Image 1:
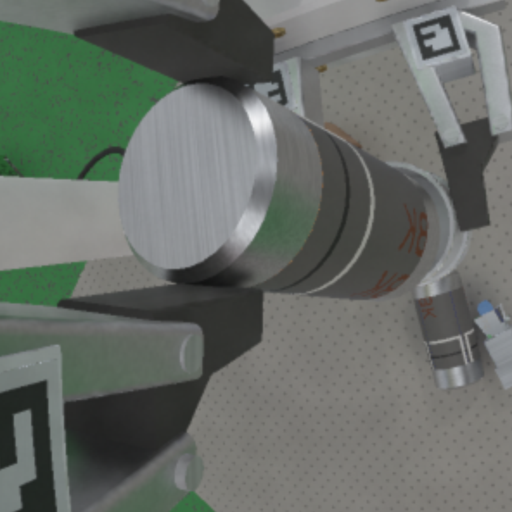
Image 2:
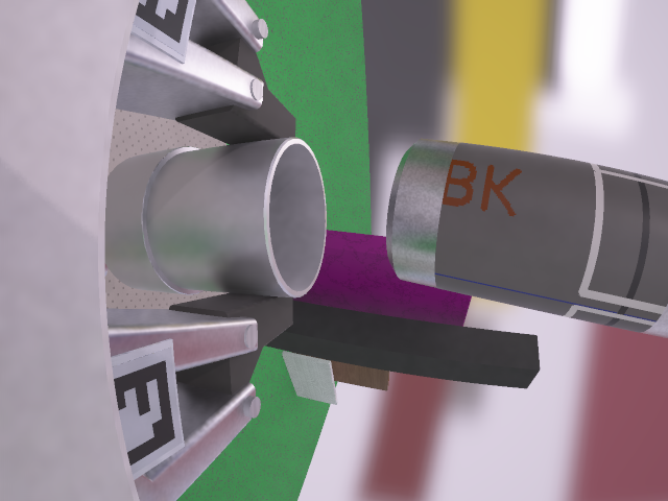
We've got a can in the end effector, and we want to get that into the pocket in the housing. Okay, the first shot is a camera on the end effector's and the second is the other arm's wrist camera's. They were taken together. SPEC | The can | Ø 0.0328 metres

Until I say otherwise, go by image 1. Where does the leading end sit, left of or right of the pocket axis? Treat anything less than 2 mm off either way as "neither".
Right

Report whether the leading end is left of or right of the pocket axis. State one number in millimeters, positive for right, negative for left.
2.8

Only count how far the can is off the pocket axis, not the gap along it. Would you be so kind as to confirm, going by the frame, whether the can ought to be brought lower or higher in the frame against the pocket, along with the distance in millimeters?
Higher, 2.8 mm

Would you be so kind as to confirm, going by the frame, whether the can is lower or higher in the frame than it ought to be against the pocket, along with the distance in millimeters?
Lower, 2.8 mm

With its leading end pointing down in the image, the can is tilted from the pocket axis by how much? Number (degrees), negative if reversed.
8

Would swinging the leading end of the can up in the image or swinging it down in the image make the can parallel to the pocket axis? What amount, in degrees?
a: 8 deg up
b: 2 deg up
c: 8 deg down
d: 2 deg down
a

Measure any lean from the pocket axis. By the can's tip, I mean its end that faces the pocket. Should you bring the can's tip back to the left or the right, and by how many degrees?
The left, 12°
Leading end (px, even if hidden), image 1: [381, 236]
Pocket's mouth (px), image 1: [389, 226]
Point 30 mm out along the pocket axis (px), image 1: [364, 224]
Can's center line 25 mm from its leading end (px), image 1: [332, 220]
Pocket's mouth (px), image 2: [302, 217]
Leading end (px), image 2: [408, 208]
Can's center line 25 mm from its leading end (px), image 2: [516, 227]
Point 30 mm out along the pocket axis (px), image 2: [430, 216]
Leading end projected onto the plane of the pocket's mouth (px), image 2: [307, 210]
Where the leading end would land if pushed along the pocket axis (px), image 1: [399, 236]
